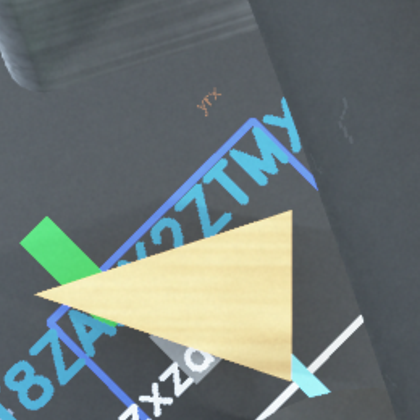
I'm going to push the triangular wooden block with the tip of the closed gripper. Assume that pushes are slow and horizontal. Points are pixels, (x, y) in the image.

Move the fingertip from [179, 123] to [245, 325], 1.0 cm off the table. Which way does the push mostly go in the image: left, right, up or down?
down

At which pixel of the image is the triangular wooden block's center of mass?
[201, 294]

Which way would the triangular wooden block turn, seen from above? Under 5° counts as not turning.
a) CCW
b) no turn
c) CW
c
